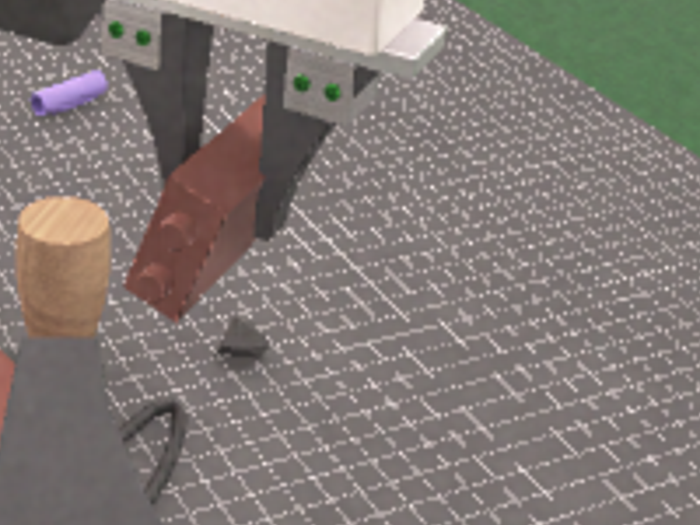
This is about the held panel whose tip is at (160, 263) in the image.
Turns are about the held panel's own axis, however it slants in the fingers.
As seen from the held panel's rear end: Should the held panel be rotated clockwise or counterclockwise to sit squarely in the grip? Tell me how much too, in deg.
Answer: clockwise, 17 degrees

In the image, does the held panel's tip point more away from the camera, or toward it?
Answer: toward

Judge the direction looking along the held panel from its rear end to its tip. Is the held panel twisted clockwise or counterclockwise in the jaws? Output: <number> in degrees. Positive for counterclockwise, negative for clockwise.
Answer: +17
